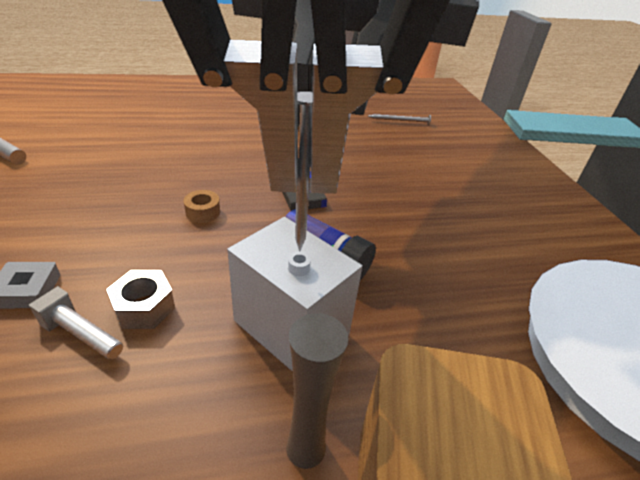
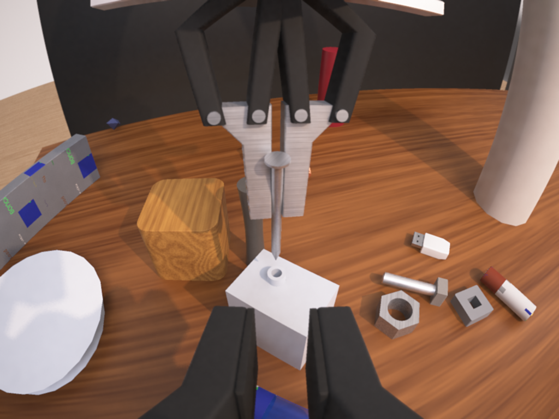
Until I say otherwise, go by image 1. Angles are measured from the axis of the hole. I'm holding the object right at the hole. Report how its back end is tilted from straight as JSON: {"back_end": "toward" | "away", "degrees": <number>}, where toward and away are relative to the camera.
{"back_end": "away", "degrees": 3}
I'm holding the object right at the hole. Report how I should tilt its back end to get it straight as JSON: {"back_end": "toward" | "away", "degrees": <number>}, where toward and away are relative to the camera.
{"back_end": "toward", "degrees": 3}
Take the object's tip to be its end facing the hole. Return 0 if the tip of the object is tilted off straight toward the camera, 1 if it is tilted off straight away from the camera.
0
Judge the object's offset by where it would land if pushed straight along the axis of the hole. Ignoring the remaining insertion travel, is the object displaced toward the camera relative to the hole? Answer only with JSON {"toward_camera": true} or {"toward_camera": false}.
{"toward_camera": true}
